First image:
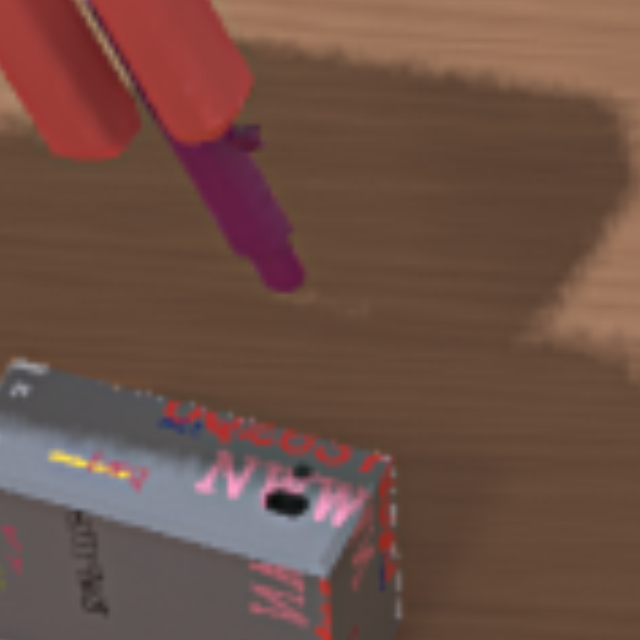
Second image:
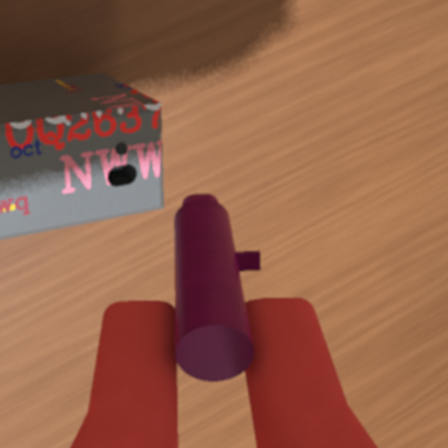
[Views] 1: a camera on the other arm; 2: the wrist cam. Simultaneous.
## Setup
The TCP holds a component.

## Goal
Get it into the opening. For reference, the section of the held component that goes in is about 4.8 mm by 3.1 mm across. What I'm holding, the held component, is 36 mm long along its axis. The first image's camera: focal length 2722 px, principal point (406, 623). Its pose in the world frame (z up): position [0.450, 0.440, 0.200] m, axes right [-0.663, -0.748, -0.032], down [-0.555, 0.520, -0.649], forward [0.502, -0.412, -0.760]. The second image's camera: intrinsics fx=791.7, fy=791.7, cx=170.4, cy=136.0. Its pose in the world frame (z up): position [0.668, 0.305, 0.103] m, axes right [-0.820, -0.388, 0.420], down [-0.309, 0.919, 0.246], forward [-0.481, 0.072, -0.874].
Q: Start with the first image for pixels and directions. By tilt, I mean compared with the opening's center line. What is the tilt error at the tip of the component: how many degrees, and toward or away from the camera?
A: 11° toward the camera
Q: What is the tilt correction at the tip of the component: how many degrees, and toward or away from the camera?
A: 11° away from the camera
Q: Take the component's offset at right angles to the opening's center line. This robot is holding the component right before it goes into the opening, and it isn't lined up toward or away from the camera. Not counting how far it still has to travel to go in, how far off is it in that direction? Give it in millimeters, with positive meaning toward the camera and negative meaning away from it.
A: -4.0 mm
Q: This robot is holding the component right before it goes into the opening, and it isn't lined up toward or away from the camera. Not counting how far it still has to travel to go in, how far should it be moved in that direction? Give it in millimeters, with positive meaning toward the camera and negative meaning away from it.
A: +4.0 mm
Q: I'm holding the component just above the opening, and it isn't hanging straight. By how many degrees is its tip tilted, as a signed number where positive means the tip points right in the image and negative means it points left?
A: 22°
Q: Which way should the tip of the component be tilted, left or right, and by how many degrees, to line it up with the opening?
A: Left, 22 degrees
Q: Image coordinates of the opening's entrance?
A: (286, 502)
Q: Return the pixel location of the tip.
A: (289, 284)
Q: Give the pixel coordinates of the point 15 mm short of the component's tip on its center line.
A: (220, 166)
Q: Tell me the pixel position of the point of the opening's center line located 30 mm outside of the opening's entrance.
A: (266, 294)
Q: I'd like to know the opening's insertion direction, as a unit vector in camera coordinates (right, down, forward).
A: [0.03, 0.65, 0.76]
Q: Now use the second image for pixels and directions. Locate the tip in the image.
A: (200, 202)
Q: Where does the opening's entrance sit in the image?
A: (122, 175)
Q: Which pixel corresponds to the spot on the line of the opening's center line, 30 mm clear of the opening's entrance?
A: (207, 242)
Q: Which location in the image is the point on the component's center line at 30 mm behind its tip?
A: (211, 320)
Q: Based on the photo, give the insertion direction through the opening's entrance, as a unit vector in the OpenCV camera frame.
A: [-0.42, -0.25, 0.87]
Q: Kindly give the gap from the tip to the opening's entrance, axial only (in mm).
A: 27.4 mm
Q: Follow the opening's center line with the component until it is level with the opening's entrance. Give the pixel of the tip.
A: (123, 148)
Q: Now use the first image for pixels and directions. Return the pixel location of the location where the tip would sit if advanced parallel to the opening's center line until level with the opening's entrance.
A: (306, 474)
